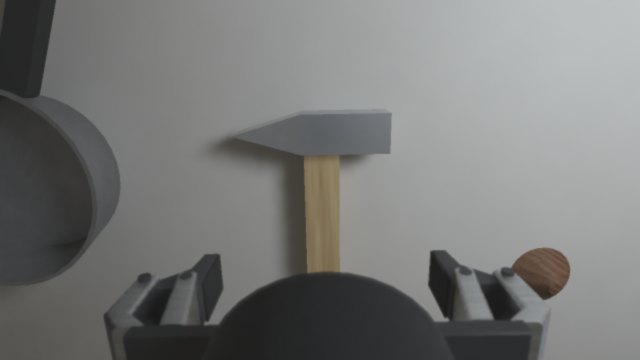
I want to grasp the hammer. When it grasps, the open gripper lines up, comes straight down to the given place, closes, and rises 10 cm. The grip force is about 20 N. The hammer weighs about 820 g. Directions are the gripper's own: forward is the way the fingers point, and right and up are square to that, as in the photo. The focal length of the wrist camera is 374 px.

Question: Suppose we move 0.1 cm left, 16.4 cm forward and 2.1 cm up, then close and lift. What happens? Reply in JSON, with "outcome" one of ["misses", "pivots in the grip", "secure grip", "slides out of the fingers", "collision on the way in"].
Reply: {"outcome": "collision on the way in"}

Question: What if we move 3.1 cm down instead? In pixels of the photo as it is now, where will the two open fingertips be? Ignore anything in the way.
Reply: (228, 332) and (424, 329)

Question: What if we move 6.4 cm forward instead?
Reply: (249, 215) and (398, 213)

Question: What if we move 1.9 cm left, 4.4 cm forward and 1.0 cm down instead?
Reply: (210, 247) and (370, 244)
